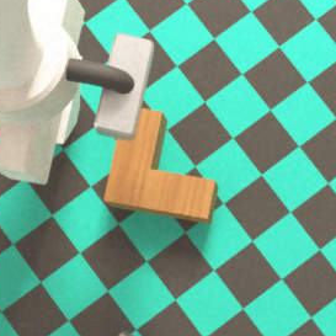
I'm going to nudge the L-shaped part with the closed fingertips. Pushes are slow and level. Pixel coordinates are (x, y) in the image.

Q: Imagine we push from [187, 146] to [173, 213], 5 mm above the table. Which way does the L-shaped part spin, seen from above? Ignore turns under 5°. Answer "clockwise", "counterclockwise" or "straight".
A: clockwise
